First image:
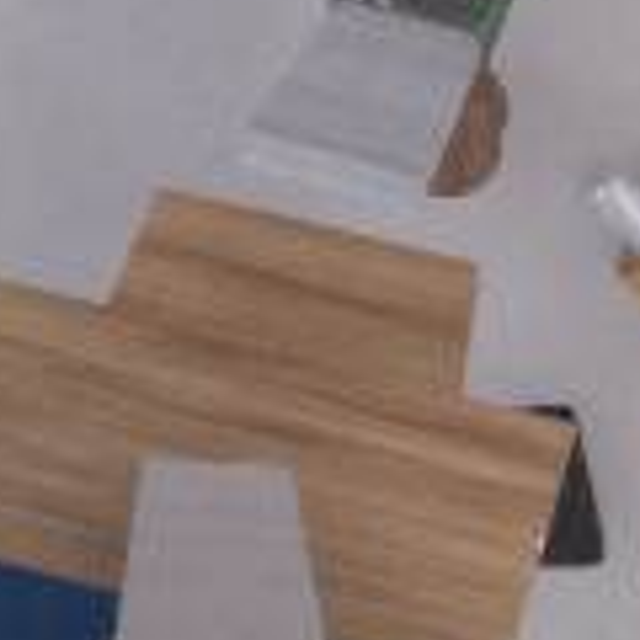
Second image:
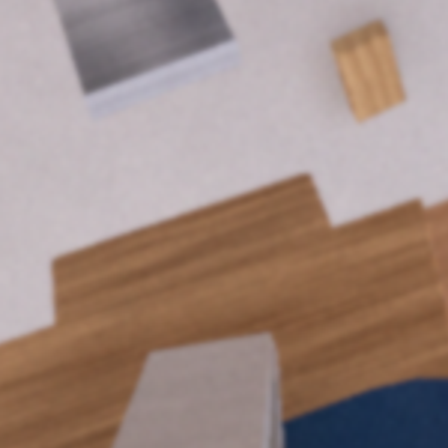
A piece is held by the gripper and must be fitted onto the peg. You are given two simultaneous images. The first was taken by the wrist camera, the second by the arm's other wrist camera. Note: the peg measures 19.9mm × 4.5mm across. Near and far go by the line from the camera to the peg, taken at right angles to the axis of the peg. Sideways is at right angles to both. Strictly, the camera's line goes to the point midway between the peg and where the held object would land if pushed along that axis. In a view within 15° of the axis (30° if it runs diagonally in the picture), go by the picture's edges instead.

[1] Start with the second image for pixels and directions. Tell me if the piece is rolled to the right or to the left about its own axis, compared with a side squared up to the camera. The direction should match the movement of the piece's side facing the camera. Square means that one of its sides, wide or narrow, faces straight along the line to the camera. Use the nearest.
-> left
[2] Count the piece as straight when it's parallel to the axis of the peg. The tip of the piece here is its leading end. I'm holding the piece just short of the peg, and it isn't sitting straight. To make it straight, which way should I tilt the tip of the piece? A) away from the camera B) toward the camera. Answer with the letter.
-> B
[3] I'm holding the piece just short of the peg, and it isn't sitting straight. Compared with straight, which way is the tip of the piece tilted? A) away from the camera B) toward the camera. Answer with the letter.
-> A
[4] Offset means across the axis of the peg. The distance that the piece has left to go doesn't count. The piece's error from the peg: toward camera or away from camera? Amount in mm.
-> Away from camera, 3 mm.
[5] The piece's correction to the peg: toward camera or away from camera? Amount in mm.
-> Toward camera, 3 mm.
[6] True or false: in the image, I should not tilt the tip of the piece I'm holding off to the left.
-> False
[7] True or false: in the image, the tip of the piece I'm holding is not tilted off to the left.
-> True
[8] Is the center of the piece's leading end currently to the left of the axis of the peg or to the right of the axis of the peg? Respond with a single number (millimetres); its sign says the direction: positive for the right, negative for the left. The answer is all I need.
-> -4
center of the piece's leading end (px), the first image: [308, 276]
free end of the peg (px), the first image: [329, 171]
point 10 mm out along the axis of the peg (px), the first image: [305, 215]
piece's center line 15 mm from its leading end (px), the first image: [270, 415]
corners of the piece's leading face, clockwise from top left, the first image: [155, 182], [483, 261], [459, 369], [148, 291]
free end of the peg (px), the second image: [164, 79]
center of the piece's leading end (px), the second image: [197, 264]
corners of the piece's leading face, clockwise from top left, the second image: [48, 257], [310, 168], [336, 270], [83, 360]
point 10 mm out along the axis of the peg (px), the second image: [186, 135]
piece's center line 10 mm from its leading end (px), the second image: [210, 324]
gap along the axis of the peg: 25 mm
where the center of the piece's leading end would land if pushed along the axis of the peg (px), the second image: [139, 107]
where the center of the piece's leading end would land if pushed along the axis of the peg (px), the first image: [369, 156]
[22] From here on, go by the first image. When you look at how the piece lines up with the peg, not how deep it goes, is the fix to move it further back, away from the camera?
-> Yes
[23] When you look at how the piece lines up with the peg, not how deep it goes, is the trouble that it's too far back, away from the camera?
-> No
